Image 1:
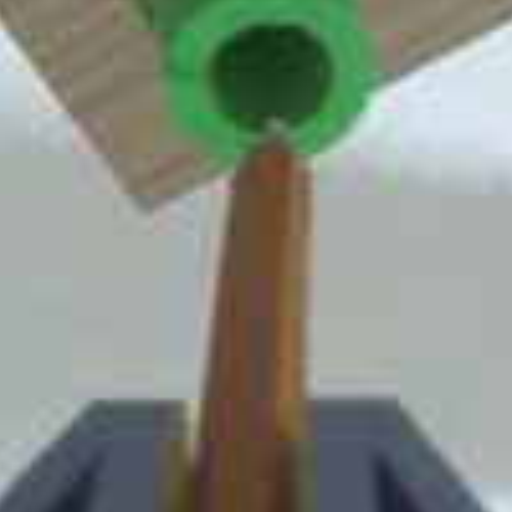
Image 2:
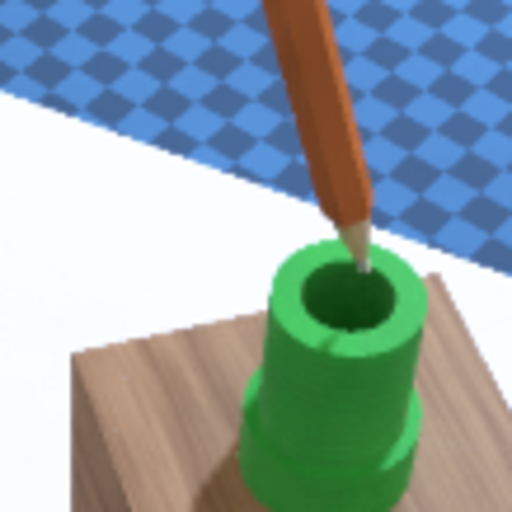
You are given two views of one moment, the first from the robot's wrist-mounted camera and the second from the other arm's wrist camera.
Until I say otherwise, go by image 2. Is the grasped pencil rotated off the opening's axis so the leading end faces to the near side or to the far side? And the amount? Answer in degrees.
far side, 8°
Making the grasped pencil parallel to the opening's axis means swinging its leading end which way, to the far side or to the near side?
near side
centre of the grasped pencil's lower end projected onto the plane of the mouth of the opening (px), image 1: [269, 93]
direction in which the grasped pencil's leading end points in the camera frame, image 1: [0.01, -0.40, 0.92]
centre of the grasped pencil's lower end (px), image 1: [276, 122]
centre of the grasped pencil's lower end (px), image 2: [364, 270]
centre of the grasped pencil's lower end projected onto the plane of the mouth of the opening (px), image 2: [360, 298]
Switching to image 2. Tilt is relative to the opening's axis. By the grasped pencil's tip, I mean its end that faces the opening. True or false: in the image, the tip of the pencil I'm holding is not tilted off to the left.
True
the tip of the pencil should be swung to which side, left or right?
left
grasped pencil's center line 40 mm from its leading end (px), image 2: [312, 71]
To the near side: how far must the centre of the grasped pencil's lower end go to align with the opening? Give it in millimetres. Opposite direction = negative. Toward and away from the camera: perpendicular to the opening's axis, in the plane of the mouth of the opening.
-0.1
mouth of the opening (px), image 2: [348, 295]
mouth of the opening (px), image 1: [270, 78]
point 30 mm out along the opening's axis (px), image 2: [371, 132]
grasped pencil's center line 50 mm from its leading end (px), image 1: [257, 354]
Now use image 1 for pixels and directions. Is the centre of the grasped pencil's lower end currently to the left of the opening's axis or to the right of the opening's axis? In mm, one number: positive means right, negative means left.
-0.4
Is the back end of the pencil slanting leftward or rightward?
It slants leftward.
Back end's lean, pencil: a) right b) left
b
